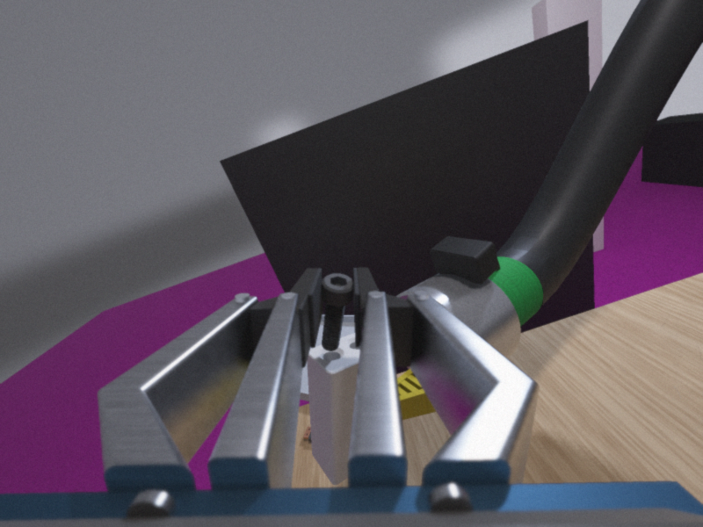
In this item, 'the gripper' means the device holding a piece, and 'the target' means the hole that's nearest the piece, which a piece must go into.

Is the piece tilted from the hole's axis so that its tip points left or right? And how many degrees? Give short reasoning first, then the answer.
Tip at [330, 344]
30 mm back along its center line: [335, 302]
If it were straight, that would be at [328, 293]
The difference has a component of 6.9 px right
At about 1.97 px/mm, that's 6.9 / 1.97 = 3.5 mm
Its back end leans asin(3.5 / 30) = 7° that way, so its tip points left
So: 7° left
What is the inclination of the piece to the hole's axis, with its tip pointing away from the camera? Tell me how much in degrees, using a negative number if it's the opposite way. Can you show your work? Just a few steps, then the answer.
If it were straight, the piece would be seen about 60° from end-on
It's seen about 43° from end-on
Its back end leans 60 - 43 = 17° towards the camera, so its tip points away from the camera
So: 17
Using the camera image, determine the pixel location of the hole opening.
[331, 353]
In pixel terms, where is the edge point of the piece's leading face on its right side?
[338, 344]
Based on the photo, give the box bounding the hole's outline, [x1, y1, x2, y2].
[322, 348, 340, 358]
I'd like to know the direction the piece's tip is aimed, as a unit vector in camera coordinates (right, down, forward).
[-0.13, 0.85, 0.51]
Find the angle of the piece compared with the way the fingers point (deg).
73
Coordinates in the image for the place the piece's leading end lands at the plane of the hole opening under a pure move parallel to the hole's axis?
[330, 355]
